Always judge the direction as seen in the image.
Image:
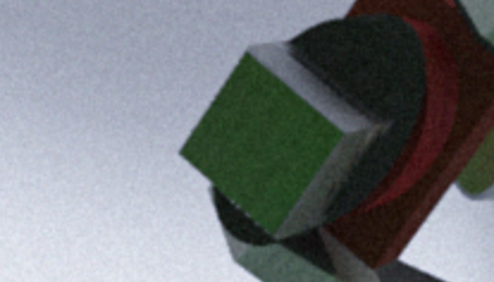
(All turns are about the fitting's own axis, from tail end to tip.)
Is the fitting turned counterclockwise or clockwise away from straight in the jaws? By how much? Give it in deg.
11° counterclockwise

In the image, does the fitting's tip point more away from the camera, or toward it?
Toward

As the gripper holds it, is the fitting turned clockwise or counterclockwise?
Counterclockwise
